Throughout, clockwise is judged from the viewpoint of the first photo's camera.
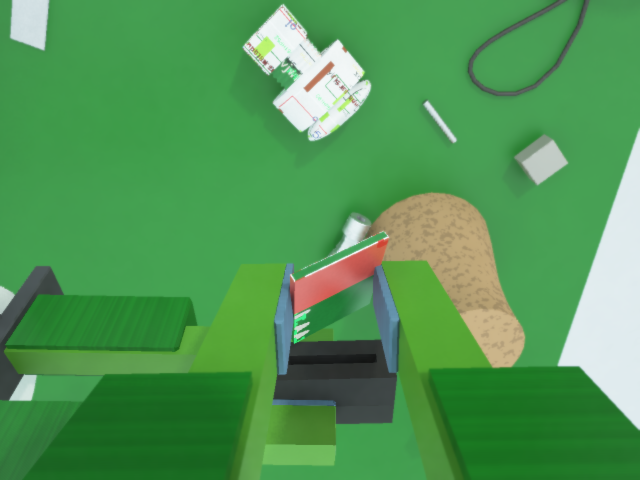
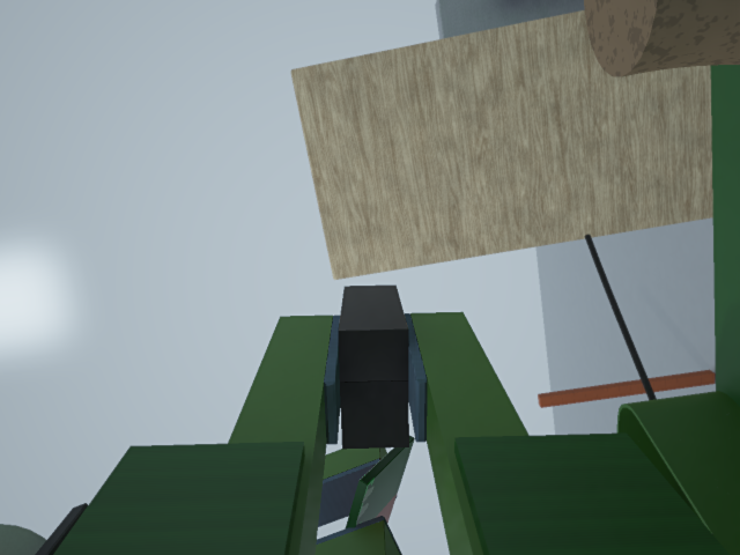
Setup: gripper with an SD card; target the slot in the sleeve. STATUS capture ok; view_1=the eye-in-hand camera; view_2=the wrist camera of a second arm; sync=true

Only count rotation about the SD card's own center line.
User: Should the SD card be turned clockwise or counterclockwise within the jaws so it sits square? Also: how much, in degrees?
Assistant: 30.2° clockwise
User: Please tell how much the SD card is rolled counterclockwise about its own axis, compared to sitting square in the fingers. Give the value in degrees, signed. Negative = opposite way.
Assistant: 30.2
